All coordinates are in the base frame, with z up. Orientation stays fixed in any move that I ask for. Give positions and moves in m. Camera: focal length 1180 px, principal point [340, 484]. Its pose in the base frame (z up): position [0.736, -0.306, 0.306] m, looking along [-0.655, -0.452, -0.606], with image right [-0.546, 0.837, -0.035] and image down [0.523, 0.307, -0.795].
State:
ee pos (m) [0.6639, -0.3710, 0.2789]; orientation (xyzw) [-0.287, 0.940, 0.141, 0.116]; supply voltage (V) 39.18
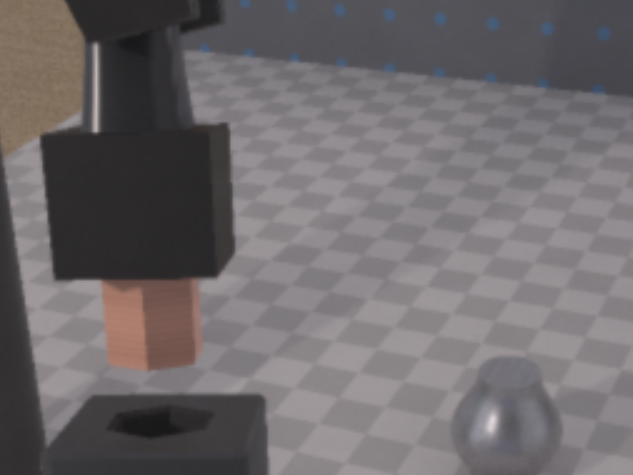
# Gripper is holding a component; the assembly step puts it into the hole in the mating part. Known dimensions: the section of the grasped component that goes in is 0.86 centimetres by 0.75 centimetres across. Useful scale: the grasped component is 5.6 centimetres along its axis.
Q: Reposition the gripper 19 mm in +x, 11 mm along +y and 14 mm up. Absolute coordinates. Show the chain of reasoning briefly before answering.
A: Now at [0.6639, -0.3710, 0.2789]
Move by [0.0190, 0.0110, 0.0140]
x: 0.6639 + 0.0190 = 0.6829
y: -0.3710 + 0.0110 = -0.3600
z: 0.2789 + 0.0140 = 0.2929
Answer: [0.6829, -0.3600, 0.2929]
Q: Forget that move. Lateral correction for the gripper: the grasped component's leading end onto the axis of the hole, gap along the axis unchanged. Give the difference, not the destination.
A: [0.0000, 0.0000, 0.0000]
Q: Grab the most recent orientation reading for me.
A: [-0.287, 0.940, 0.141, 0.116]
